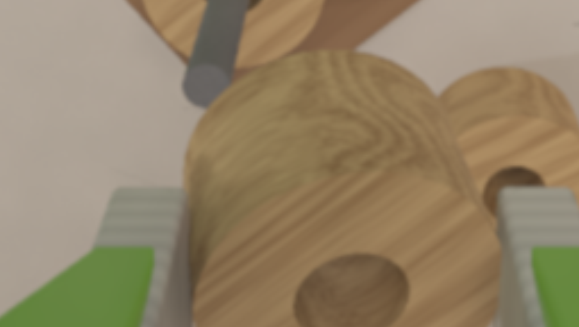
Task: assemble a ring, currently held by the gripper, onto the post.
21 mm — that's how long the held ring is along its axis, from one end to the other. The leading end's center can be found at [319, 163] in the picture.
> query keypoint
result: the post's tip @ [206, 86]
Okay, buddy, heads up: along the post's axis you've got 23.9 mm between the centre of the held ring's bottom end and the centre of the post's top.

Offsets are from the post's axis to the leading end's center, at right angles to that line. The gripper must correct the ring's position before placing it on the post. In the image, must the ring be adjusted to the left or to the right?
To the left
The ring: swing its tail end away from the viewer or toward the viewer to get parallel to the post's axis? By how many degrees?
8° toward
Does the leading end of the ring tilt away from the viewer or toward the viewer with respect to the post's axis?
toward
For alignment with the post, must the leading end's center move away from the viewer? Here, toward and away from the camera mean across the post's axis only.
yes
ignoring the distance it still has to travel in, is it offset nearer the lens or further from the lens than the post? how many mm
nearer the lens, 4 mm
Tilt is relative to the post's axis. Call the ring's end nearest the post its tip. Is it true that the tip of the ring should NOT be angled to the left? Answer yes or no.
yes
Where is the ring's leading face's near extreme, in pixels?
[343, 48]
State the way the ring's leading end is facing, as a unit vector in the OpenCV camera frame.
[-0.17, -0.41, 0.90]
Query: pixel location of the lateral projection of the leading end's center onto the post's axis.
[182, 178]
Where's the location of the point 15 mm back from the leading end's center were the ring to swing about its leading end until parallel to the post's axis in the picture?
[316, 237]
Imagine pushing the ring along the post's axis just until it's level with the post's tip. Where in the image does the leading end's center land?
[323, 73]
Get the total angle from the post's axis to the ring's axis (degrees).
14
